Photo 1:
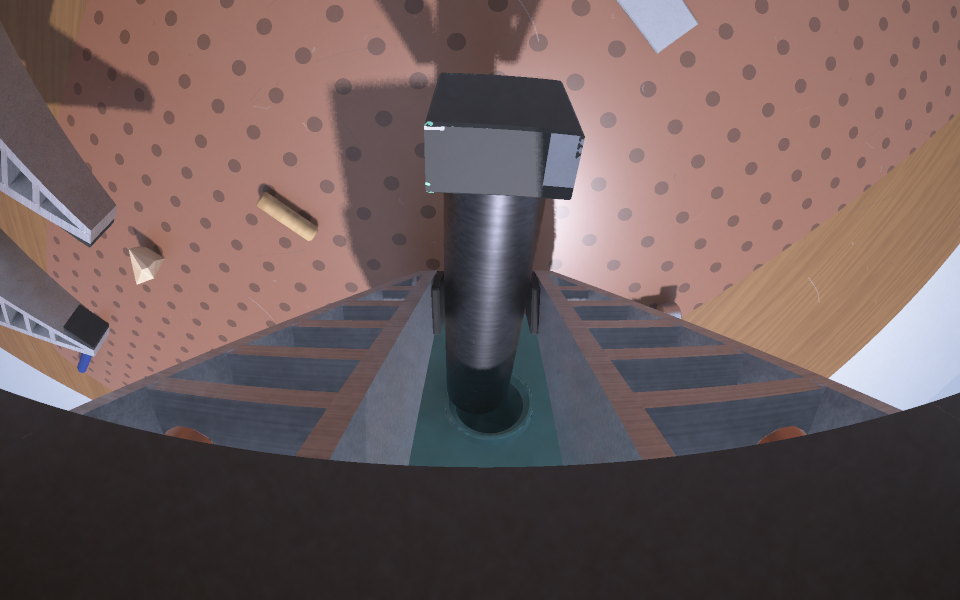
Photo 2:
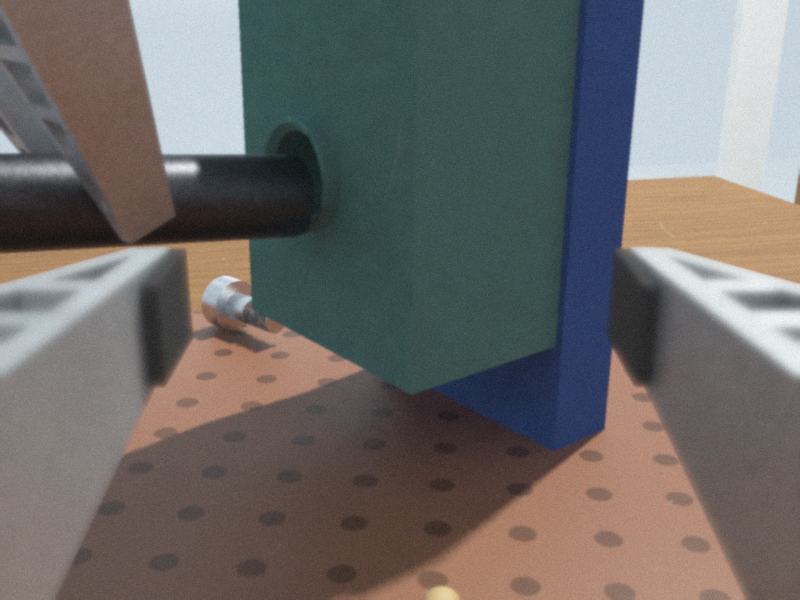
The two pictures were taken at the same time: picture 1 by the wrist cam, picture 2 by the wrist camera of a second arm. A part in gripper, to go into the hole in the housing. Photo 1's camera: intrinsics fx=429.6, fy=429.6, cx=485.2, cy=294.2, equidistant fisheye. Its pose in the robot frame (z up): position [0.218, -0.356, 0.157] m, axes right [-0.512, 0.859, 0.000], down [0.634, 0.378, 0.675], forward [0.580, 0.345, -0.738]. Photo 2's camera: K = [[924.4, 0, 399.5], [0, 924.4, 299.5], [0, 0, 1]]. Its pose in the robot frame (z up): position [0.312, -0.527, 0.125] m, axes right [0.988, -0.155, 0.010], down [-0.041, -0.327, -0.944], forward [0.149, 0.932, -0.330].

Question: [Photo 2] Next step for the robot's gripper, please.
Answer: Swing the part's rear end 6° down in the image, pivoting on its tip. Shift the part 4.9 mm up in the image and 2.9 mm away from the camera. Then slide it straight in.
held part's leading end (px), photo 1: (477, 386)
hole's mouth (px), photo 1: (489, 400)
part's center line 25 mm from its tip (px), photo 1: (481, 344)
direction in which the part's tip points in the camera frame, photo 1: [-0.06, 0.66, 0.75]
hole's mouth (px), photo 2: (292, 176)
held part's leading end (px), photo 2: (292, 196)
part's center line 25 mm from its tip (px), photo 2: (199, 198)
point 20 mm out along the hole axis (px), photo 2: (221, 186)
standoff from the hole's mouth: 2.5 mm
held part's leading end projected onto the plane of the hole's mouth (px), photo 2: (301, 194)
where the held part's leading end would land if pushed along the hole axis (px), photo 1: (477, 390)

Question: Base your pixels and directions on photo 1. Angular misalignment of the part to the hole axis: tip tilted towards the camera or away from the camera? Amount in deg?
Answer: 6° away

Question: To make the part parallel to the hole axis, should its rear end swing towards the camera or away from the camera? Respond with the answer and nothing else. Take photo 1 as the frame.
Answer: away

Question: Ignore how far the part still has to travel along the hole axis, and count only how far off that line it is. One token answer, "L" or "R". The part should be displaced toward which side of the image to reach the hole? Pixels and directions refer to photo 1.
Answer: R

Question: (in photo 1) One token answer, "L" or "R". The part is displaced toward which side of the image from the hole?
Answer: L
